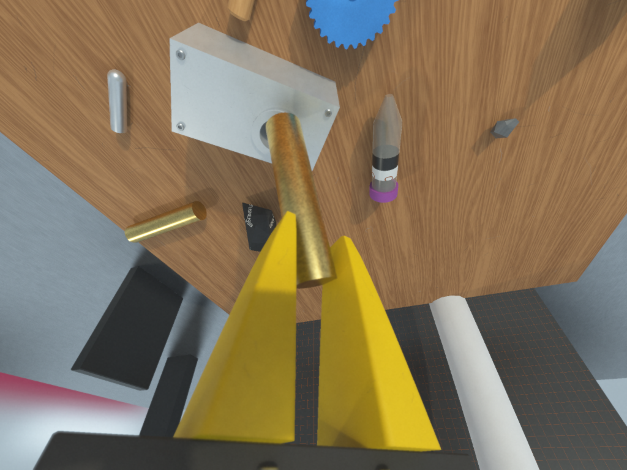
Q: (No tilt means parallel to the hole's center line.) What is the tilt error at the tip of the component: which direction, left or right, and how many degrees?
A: Left, 17°
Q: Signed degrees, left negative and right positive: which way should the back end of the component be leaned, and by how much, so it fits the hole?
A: -17°
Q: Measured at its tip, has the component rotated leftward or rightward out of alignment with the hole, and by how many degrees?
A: Leftward, 17°
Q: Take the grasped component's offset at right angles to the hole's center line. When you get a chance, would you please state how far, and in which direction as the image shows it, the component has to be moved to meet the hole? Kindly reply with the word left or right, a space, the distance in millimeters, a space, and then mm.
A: left 3.0 mm
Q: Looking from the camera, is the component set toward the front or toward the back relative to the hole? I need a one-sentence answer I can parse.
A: It is set toward the front.
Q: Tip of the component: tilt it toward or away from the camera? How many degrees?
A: Away, 19°
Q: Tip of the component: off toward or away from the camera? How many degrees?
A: Toward, 19°
